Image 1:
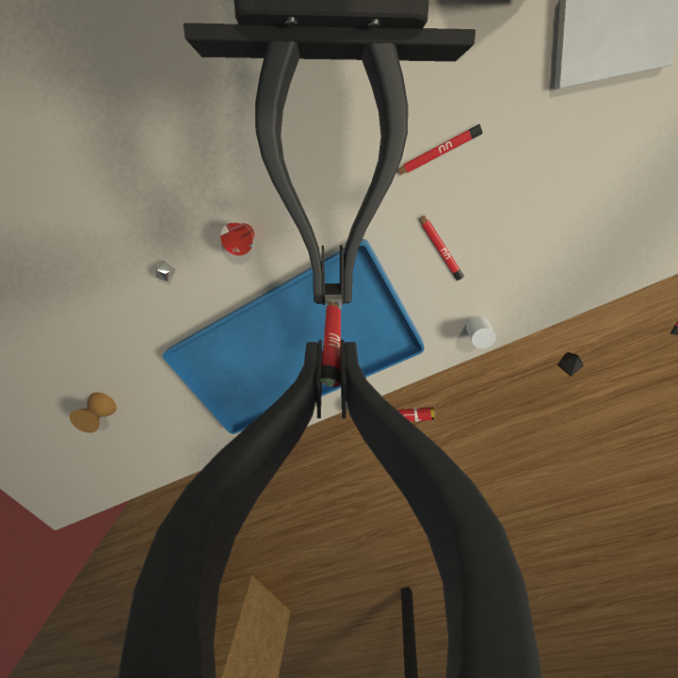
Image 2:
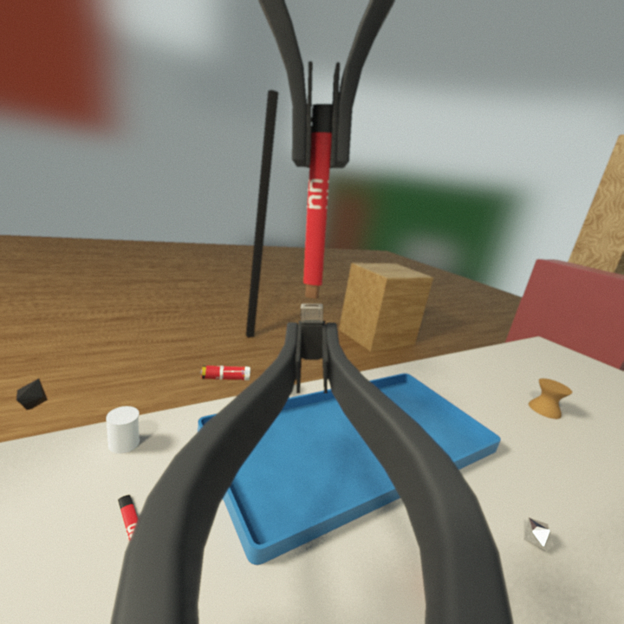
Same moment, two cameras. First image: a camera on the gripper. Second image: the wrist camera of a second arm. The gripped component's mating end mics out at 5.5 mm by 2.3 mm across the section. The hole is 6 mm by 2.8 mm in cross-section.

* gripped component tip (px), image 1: [333, 304]
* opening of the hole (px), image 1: [333, 304]
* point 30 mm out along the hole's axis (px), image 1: [336, 332]
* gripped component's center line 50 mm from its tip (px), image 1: [331, 355]
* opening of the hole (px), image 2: [311, 305]
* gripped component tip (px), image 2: [312, 297]
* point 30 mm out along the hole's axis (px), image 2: [311, 231]
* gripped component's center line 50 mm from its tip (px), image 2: [319, 163]
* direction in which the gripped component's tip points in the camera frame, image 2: [-0.05, 0.94, 0.33]
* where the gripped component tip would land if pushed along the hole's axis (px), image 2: [312, 307]
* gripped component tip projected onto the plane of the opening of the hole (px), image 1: [333, 301]
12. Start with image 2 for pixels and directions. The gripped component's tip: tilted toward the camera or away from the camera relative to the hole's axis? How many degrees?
away, 1°
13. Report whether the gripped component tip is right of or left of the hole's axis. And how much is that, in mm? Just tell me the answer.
0.0 mm
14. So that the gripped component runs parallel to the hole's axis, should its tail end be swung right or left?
left
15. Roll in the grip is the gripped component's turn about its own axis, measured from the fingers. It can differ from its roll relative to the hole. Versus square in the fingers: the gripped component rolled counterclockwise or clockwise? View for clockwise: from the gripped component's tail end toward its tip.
clockwise
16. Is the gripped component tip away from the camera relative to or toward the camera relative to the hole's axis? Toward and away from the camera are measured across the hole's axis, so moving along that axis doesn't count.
toward
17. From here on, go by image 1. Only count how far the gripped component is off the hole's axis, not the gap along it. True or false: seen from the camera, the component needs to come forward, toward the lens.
False
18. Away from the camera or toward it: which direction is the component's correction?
Away from the camera.
